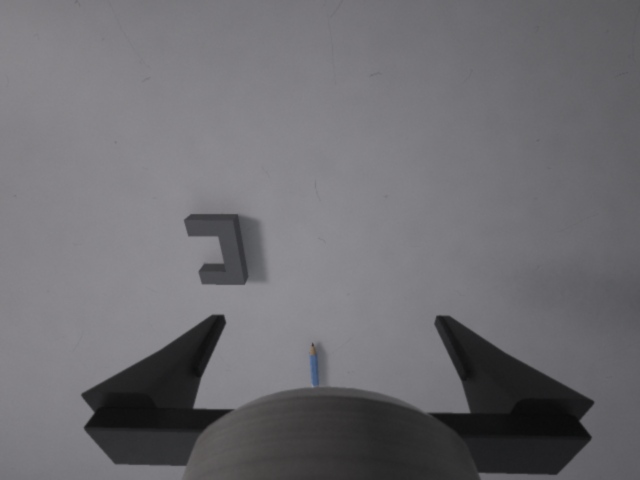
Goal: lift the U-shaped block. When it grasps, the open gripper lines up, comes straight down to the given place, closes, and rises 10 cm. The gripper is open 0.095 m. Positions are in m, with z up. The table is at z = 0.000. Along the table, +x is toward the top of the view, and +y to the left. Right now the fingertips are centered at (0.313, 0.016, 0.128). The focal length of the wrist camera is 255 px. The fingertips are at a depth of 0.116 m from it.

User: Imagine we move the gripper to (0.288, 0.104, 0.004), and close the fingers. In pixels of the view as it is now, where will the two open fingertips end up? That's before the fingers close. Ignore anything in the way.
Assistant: (184, 237) and (284, 236)

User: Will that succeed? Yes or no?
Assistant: Yes

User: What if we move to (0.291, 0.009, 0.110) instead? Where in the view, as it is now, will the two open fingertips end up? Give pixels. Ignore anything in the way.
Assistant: (256, 324) and (426, 325)

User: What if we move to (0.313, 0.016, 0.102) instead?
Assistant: (242, 282) and (416, 282)

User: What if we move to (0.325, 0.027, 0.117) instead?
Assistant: (206, 283) and (408, 283)

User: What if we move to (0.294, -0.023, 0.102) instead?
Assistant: (313, 311) and (480, 312)

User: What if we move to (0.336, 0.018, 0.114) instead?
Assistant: (222, 261) and (429, 261)

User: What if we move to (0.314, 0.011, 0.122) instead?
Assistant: (240, 309) and (441, 309)

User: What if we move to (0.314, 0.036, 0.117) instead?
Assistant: (194, 300) and (387, 300)

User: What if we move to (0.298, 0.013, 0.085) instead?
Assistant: (257, 286) and (408, 286)
